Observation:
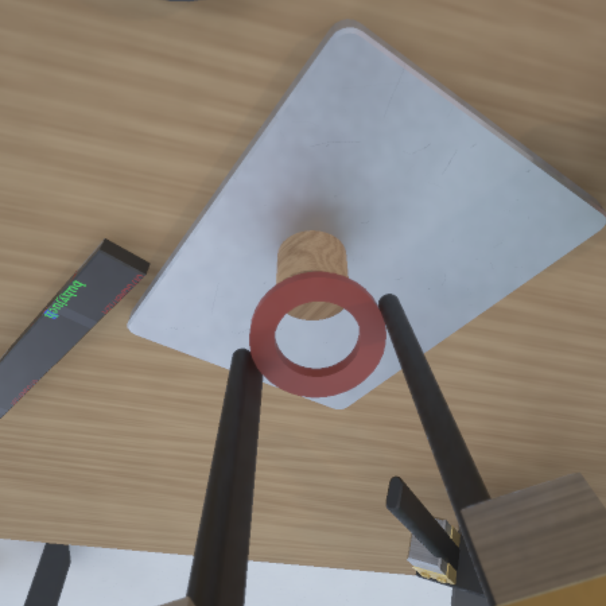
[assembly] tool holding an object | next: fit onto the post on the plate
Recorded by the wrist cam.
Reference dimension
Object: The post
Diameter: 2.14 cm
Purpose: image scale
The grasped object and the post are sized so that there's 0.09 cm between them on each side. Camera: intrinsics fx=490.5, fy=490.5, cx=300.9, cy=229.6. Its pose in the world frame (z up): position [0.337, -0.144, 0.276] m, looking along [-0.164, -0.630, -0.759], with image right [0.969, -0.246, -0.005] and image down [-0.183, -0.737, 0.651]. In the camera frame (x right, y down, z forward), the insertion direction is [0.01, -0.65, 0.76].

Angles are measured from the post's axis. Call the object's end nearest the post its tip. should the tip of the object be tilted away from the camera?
no

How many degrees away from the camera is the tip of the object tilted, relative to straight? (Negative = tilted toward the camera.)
22°

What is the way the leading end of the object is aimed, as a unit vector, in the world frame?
[-0.12, -0.35, -0.93]

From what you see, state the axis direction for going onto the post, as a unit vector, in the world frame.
[0.00, 0.00, -1.00]

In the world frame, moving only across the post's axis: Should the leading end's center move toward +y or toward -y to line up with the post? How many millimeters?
+y, 3.9 mm

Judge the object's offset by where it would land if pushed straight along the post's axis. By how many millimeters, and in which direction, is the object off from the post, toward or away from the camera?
3.8 mm away from the camera

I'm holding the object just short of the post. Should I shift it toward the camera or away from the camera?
I should shift it toward the camera.

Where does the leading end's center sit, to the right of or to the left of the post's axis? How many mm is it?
Right, 1.1 mm

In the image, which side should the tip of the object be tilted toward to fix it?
Right

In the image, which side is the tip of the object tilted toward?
Left

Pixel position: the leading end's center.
(317, 332)

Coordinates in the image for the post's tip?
(312, 296)

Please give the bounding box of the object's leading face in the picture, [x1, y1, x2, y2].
[250, 271, 383, 388]

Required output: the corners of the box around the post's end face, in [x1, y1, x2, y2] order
[275, 270, 350, 320]

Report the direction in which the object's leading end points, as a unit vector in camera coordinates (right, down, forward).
[-0.02, -0.32, 0.95]
